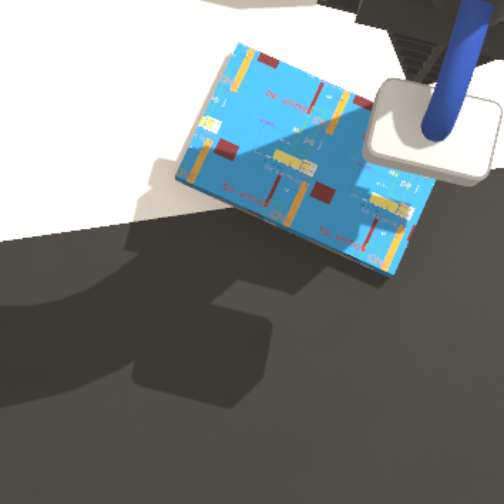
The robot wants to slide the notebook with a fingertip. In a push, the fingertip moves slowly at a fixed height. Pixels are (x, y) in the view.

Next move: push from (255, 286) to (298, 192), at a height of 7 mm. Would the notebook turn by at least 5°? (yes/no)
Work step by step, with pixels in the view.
In the view, it goes mostly up.
The center of mass is at (313, 159).
The push's line passes through the center of mass.
Pushing up, through the center of mass, slides it with almost no turn.
Answer: no
